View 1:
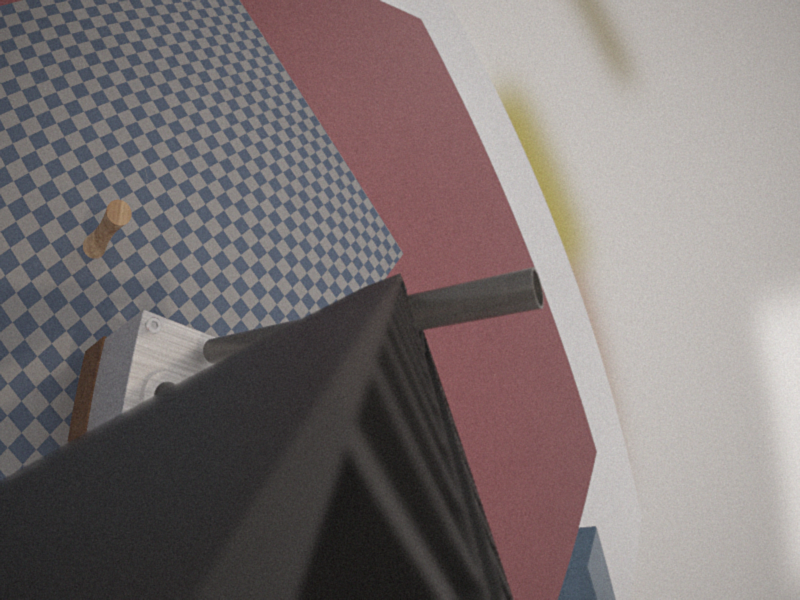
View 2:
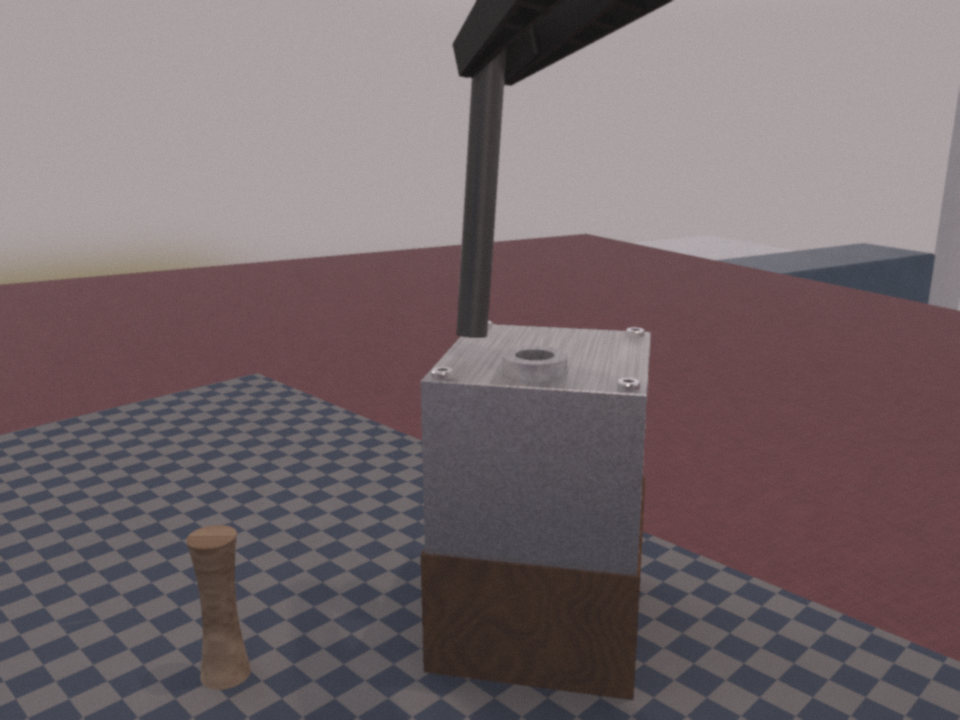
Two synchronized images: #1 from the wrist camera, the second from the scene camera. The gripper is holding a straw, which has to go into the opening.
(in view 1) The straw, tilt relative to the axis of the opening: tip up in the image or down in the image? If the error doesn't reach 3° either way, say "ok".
Up

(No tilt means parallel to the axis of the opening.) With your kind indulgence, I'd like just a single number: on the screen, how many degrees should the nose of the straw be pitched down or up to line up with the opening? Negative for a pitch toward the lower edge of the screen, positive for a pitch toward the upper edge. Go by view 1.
-5.7°

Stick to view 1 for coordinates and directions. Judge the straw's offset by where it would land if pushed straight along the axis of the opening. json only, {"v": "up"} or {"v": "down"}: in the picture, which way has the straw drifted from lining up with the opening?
{"v": "up"}

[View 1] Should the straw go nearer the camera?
Yes

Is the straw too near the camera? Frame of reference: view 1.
No

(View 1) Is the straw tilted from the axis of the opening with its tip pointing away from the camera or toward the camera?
Toward
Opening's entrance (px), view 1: (168, 397)
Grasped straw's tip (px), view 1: (213, 351)
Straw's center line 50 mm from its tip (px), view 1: (297, 335)
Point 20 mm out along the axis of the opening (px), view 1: (190, 392)
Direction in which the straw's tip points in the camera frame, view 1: [-0.85, 0.18, 0.50]
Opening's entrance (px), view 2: (534, 354)
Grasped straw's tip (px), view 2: (471, 335)
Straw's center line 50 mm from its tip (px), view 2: (481, 185)
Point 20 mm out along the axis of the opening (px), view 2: (535, 292)
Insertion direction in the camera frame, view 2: [0.00, 0.96, 0.28]
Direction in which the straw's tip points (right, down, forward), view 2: [-0.07, 0.98, 0.17]
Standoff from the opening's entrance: 1 mm
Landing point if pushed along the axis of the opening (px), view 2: (471, 337)
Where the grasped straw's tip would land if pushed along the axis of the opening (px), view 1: (212, 351)

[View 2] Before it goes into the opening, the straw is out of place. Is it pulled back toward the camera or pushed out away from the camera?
Pushed out

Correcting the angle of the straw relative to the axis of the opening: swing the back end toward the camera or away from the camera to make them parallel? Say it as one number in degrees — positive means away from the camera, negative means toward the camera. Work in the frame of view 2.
-6.1

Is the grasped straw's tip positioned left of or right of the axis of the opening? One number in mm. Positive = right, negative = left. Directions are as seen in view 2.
-21

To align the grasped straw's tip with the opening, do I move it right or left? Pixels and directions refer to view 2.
Right
